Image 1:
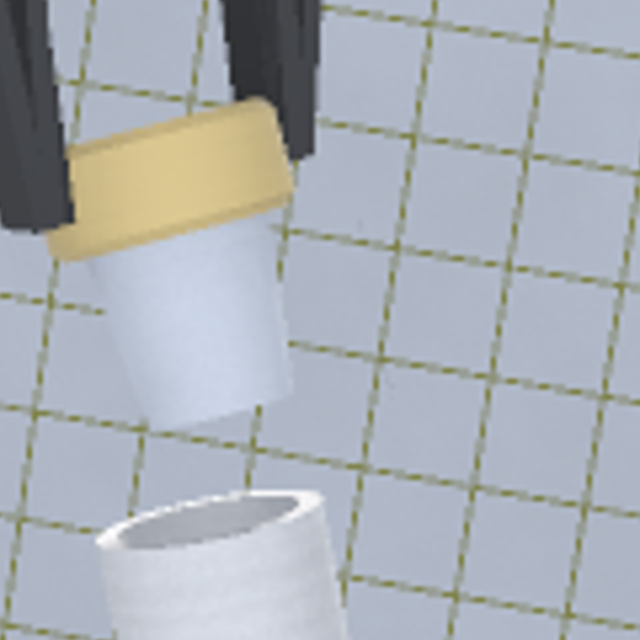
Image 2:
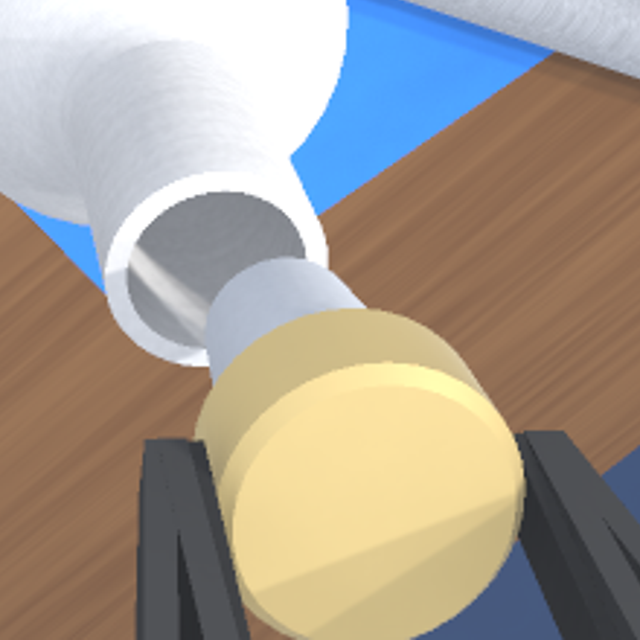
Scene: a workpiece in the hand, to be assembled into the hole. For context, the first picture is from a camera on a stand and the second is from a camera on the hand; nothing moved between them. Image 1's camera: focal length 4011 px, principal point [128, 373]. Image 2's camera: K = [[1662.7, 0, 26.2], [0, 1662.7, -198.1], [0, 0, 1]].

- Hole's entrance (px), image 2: [216, 271]
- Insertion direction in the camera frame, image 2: [-0.09, -0.31, 0.95]
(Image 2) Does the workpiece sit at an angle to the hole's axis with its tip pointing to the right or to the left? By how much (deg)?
2.9 degrees left
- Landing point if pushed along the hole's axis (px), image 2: [257, 269]
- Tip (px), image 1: [221, 411]
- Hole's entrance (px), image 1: [208, 519]
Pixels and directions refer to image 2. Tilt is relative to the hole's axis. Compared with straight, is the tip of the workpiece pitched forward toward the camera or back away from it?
The tip is pitched back away from the camera.
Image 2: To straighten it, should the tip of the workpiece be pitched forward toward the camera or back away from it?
The tip should be pitched forward toward the camera.
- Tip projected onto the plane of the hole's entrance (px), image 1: [240, 508]
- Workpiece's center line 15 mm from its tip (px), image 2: [335, 437]
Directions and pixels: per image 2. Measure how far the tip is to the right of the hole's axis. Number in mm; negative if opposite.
3
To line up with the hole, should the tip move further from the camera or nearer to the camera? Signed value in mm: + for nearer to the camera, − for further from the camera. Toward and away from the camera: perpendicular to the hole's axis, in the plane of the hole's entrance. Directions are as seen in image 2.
1
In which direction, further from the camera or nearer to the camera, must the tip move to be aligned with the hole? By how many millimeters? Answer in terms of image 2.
1 mm nearer
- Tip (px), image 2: [281, 329]
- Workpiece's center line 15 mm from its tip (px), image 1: [176, 235]
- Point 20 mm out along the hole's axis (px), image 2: [272, 430]
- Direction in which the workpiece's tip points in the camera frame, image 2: [-0.10, -0.20, 0.97]
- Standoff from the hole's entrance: 8 mm
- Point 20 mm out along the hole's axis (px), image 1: [162, 282]
